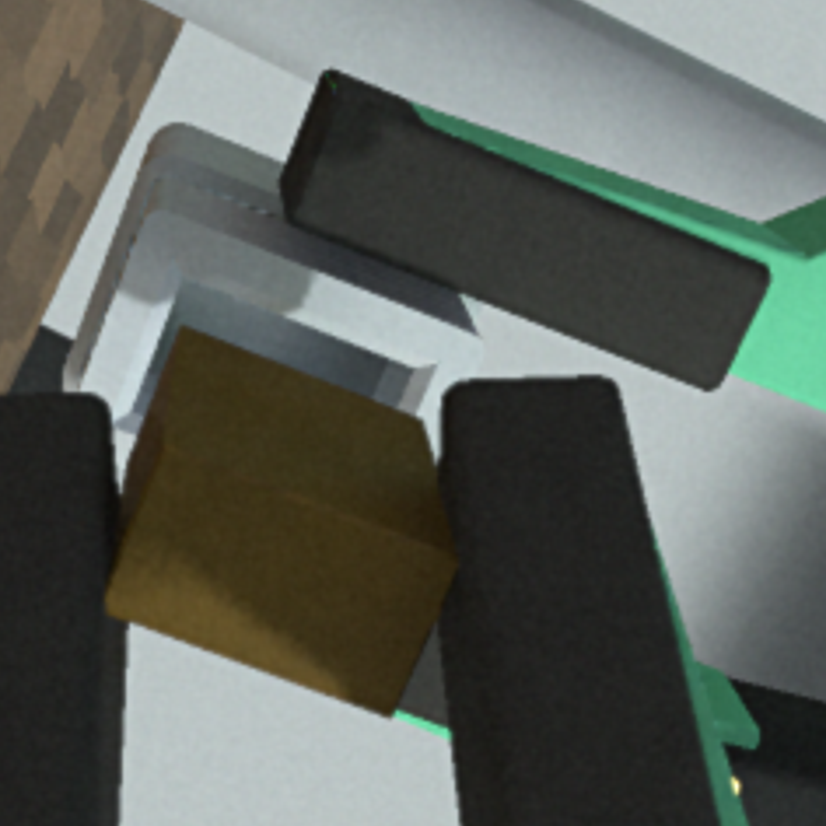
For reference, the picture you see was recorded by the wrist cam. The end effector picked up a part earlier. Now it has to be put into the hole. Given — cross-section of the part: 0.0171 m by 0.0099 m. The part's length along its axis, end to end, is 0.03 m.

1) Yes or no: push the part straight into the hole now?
Yes. It's lined up and straight, so slide it straight in.

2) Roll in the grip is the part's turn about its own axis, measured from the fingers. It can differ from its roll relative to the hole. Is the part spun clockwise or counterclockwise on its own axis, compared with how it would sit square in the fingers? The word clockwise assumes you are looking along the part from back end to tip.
clockwise
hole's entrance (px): (272, 394)
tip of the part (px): (274, 439)
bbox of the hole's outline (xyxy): [129, 279, 416, 504]
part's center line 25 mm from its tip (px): (278, 557)
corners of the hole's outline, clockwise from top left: (182, 279), (416, 372), (358, 504), (129, 416)
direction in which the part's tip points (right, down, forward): [0.00, -0.35, 0.94]
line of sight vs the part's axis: 15°
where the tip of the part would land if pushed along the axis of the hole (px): (273, 394)
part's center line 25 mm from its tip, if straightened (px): (278, 557)
